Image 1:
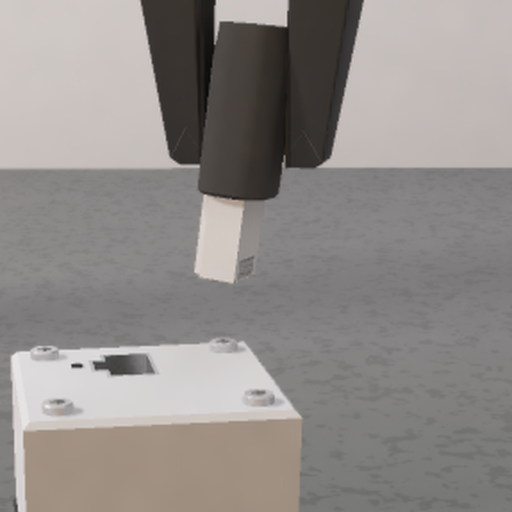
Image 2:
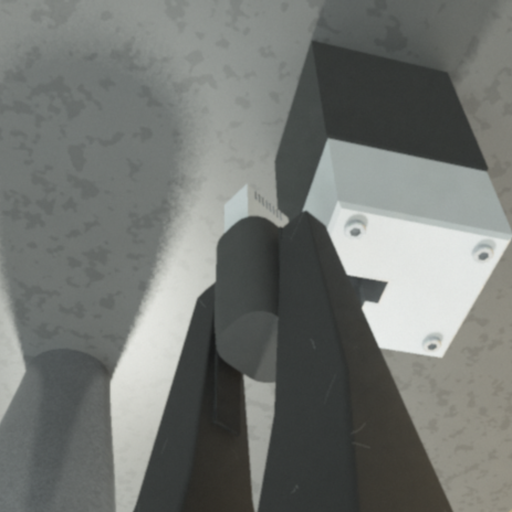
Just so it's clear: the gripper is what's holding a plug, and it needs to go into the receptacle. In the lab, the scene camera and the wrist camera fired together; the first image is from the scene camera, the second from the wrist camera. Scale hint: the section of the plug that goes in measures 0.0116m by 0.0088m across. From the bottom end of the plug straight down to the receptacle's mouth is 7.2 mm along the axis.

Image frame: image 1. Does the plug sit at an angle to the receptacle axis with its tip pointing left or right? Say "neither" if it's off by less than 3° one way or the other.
left
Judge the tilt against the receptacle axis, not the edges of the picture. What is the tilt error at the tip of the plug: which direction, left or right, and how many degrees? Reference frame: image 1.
Left, 6°
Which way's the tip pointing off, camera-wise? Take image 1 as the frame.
Toward the camera.
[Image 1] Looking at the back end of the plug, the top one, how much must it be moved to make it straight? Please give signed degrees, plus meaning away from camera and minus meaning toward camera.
-2°
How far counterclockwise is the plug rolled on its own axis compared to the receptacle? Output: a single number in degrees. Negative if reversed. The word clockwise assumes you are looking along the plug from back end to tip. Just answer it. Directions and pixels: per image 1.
-30
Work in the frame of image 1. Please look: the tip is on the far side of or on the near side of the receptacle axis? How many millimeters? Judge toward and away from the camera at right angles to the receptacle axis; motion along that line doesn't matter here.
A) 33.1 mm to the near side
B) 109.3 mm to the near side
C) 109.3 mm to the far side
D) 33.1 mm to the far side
D
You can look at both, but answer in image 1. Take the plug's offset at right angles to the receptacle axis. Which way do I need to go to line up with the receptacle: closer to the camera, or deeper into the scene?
Closer to the camera.
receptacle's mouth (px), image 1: [128, 364]
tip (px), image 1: [227, 277]
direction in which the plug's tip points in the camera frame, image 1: [-0.08, 0.94, 0.34]
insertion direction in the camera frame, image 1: [0.03, 0.93, 0.37]
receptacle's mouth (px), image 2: [359, 288]
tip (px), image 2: [256, 210]
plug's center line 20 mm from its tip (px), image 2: [259, 264]
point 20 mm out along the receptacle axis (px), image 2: [369, 349]
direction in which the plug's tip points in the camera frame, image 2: [-0.04, -0.59, 0.81]
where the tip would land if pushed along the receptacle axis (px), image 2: [255, 190]
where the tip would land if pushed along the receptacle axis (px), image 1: [226, 315]
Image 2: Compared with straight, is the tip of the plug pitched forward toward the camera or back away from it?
The tip is pitched back away from the camera.
